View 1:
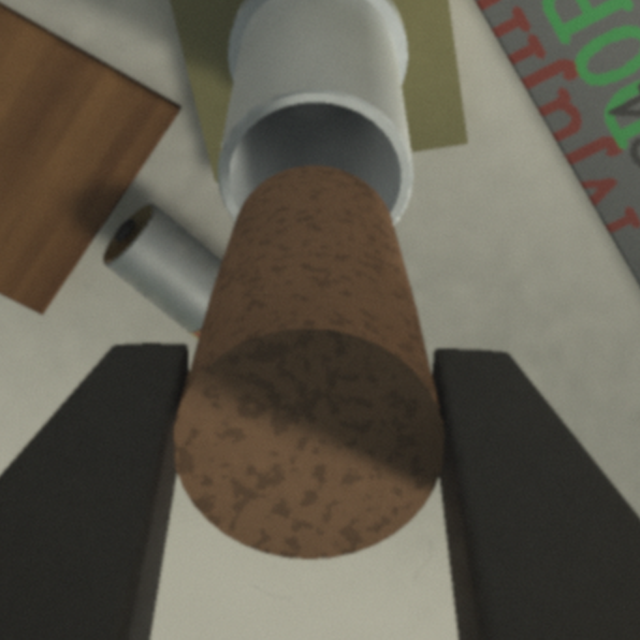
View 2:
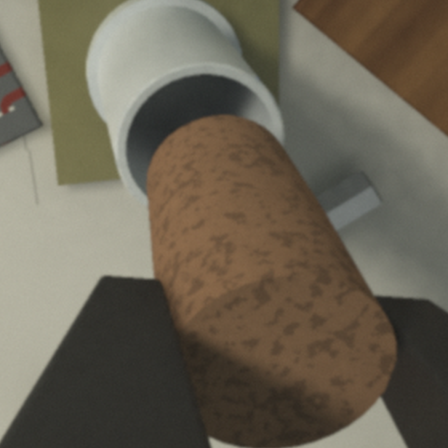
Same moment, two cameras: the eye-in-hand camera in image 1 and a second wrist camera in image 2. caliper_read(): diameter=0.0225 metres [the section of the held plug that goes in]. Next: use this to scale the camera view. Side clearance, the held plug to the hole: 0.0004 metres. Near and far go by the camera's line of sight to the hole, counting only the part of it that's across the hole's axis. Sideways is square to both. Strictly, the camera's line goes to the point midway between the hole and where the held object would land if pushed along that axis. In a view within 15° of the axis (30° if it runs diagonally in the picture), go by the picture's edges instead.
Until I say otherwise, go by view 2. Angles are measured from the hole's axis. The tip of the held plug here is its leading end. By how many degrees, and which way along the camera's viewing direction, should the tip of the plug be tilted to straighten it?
6° away from the camera
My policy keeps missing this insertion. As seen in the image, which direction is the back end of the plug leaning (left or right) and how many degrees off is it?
Left, 4 degrees
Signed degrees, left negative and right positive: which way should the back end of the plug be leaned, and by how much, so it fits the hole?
+4°
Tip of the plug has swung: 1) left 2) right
2
